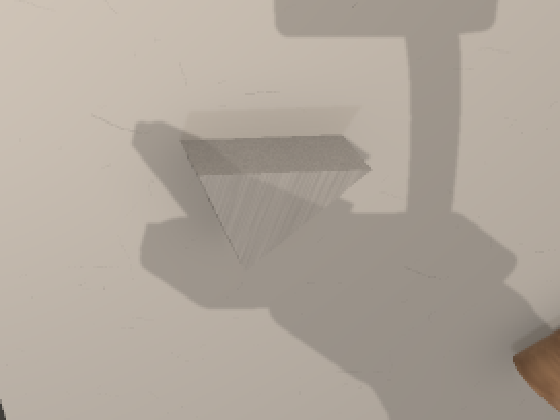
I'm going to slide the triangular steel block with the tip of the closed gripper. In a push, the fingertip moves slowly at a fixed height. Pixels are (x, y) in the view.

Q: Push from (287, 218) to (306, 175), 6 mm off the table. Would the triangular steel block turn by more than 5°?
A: Yes.
